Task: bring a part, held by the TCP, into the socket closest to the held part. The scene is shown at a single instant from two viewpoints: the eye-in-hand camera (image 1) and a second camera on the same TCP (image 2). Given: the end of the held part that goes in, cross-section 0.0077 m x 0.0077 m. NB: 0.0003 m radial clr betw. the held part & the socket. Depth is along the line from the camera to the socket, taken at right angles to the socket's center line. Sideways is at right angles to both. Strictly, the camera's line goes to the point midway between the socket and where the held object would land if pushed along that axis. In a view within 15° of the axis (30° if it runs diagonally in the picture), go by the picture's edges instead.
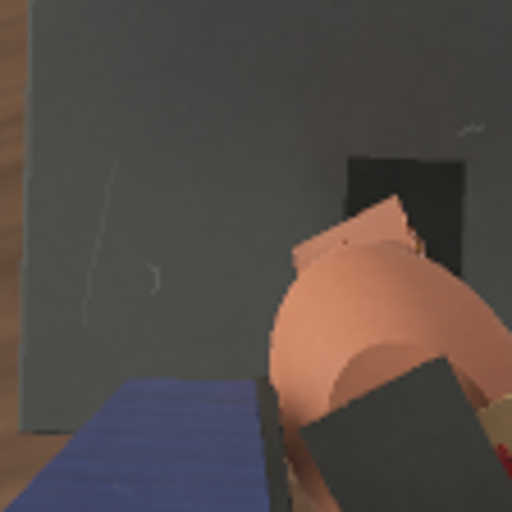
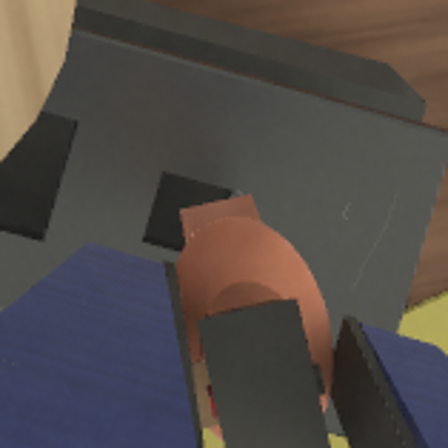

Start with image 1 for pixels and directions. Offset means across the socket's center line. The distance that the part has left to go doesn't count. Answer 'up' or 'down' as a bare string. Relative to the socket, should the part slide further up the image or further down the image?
up

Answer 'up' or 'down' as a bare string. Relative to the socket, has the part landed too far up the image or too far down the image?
down

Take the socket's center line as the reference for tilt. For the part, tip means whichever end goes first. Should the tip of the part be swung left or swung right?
It should be swung right.

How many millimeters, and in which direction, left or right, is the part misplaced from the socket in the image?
2.3 mm, left

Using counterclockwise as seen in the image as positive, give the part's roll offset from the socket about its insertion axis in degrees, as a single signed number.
29

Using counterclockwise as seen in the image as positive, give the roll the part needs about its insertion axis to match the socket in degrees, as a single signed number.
-29

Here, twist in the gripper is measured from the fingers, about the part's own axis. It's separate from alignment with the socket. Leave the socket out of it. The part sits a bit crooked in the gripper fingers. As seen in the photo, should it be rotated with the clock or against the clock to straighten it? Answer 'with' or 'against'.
with
